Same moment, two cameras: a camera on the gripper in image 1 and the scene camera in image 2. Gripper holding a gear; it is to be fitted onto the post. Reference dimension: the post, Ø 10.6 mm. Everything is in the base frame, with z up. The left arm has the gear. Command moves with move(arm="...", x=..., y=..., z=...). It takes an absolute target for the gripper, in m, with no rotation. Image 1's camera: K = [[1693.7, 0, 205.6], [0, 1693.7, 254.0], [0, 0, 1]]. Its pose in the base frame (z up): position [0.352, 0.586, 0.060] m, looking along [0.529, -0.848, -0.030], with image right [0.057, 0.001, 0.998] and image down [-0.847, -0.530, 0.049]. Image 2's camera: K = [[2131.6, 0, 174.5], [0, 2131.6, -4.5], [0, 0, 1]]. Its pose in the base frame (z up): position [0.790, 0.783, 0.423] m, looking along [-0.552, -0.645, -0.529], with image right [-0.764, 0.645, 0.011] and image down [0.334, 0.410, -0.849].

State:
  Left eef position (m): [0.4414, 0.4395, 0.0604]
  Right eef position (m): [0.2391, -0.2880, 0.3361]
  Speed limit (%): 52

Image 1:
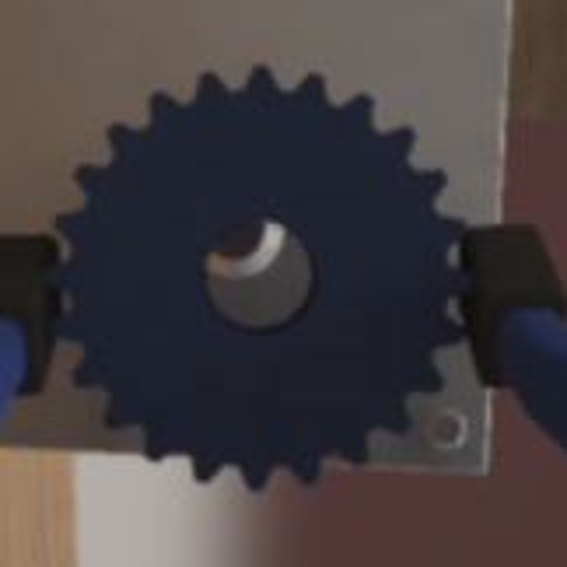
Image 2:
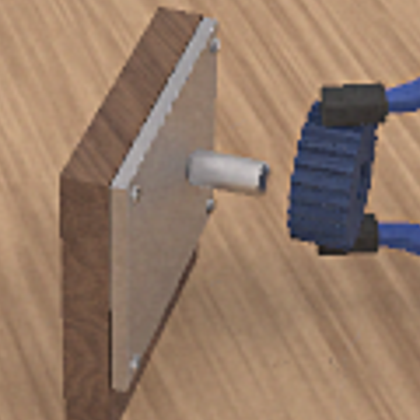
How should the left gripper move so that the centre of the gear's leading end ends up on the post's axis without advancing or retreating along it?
move(arm="left", x=0.4452, y=0.4420, z=0.0576)
